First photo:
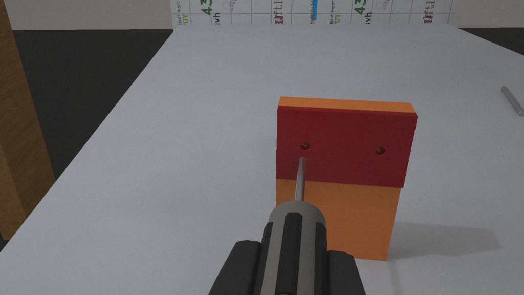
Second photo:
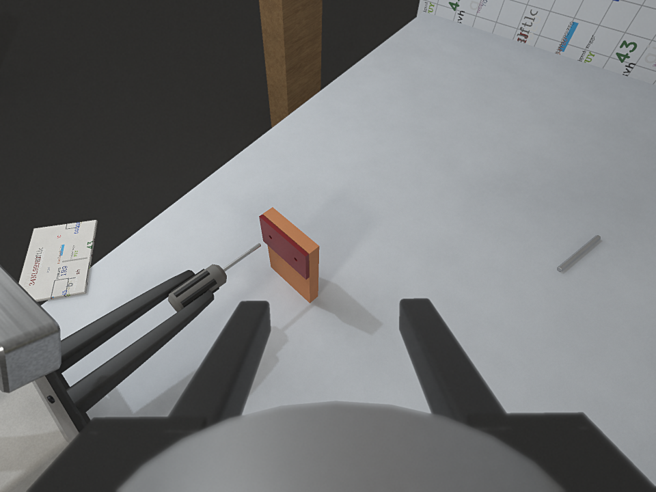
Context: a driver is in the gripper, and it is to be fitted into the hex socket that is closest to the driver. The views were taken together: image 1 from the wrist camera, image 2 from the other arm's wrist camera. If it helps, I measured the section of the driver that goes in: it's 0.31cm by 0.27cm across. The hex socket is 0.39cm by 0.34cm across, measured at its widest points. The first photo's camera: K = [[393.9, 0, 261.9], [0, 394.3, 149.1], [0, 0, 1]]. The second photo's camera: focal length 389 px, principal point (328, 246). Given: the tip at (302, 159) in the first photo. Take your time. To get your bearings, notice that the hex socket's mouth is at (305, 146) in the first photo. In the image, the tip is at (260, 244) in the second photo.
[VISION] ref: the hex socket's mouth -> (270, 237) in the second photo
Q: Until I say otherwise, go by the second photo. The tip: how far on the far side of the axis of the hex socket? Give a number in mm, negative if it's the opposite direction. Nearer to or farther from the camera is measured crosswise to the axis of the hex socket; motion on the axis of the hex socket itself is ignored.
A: 1

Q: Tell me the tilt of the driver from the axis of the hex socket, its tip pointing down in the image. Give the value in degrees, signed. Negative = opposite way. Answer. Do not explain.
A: 0.0

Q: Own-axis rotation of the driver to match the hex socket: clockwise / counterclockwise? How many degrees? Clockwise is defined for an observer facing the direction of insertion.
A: Hard to tell from this view: probably between 10.0° clockwise and 24.0° counterclockwise. I'd look again from closer, or from another side.

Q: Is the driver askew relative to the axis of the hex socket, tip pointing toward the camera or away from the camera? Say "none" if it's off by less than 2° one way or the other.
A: none
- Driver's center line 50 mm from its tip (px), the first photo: (295, 245)
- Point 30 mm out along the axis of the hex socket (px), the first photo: (301, 185)
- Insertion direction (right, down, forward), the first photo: [0.13, -0.47, 0.87]
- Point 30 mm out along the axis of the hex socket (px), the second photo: (241, 258)
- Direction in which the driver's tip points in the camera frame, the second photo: [0.71, -0.56, 0.44]
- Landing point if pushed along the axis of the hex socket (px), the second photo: (270, 237)
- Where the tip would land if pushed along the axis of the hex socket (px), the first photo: (304, 147)
